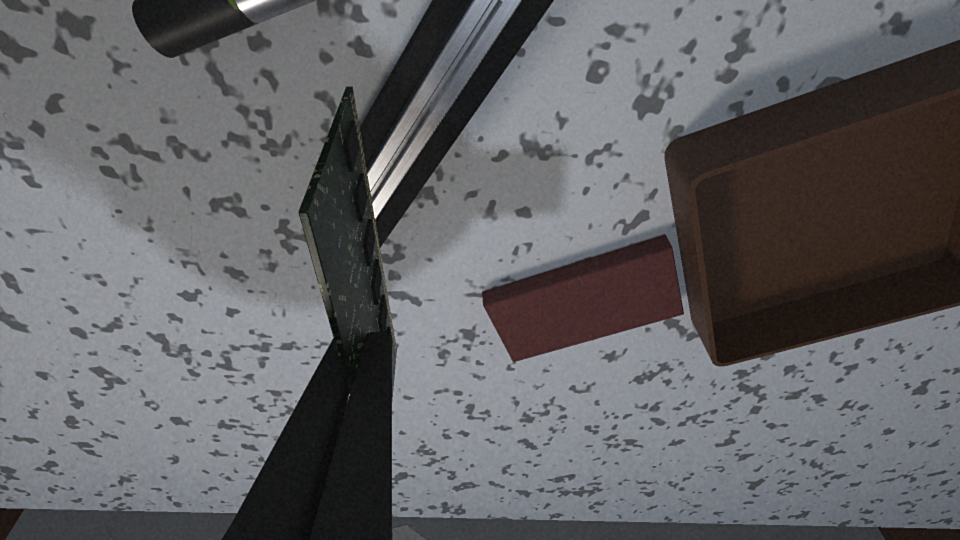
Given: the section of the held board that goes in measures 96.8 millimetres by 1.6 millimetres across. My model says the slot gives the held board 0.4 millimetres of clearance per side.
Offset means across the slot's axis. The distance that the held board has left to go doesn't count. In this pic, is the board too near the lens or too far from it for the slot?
Too far
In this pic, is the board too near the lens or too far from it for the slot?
Too far
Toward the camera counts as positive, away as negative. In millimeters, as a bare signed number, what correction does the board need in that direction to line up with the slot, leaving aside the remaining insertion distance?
19.4
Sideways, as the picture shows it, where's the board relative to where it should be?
Too far left
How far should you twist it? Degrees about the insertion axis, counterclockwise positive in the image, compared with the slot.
-35
